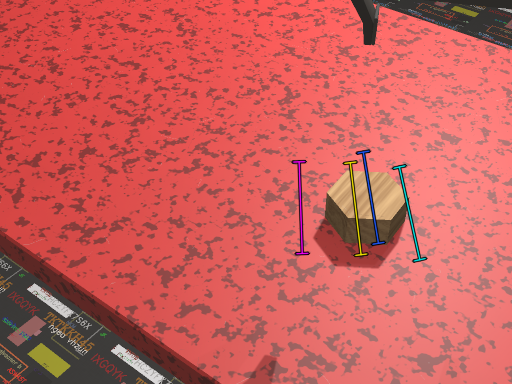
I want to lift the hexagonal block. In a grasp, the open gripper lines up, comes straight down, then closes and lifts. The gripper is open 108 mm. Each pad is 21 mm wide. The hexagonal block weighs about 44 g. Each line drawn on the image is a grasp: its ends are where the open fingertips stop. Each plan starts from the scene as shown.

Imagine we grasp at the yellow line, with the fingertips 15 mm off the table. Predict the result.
It's held firmly, and lifts cleanly.

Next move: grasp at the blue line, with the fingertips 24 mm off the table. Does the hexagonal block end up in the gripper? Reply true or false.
true

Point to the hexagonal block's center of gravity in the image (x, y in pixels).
(366, 206)
